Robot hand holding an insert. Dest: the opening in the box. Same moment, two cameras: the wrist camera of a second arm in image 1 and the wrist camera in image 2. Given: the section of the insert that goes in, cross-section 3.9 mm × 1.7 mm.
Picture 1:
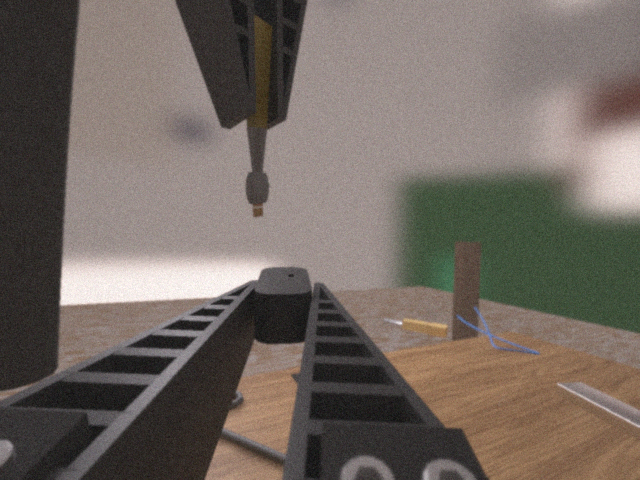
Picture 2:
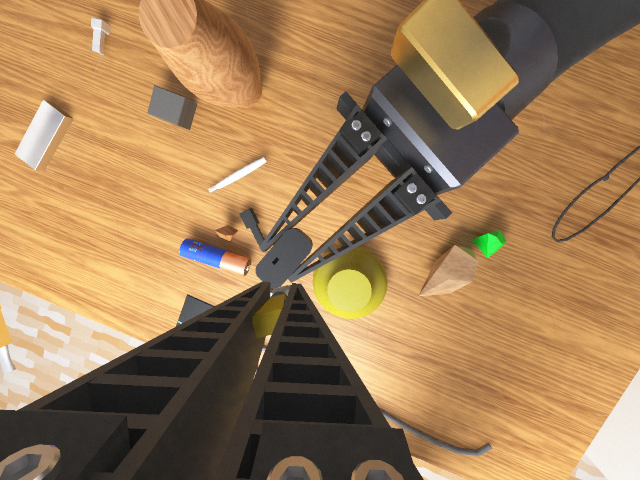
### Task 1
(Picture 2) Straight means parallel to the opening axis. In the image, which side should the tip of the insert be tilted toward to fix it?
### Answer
Right
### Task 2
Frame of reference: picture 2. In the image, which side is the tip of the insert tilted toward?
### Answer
Left
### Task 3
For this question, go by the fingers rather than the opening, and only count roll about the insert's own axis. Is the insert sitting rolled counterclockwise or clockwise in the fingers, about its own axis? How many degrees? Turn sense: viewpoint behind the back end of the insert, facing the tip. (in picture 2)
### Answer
Unclear from this view: somewhere between 7° counterclockwise and 40° counterclockwise. A closer look or another angle would help.
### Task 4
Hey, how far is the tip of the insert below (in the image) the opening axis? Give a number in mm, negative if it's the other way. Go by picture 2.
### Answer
10.2
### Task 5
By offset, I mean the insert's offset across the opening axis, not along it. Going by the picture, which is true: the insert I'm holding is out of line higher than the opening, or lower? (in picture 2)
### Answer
lower
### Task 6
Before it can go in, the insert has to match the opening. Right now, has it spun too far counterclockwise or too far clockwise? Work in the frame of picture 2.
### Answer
clockwise
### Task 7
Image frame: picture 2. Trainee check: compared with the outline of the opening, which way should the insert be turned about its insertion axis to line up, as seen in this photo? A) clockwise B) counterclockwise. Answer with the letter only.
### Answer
B
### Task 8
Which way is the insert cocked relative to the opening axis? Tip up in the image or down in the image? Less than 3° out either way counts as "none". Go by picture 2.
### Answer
down
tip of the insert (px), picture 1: (258, 216)
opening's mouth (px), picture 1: (291, 275)
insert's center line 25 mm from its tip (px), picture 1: (257, 145)
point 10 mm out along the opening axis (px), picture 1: (291, 249)
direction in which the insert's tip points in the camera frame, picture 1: [-0.04, 0.97, 0.22]
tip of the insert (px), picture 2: (284, 287)
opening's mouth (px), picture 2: (275, 260)
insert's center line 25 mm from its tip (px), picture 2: (280, 297)
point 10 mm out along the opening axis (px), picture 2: (272, 263)
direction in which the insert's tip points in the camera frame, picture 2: [-0.06, 0.00, 1.00]
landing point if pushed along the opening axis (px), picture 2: (289, 278)
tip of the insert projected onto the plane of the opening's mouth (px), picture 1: (258, 273)
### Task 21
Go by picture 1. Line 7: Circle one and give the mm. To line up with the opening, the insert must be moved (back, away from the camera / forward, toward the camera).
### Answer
Forward, toward the camera, 3.3 mm
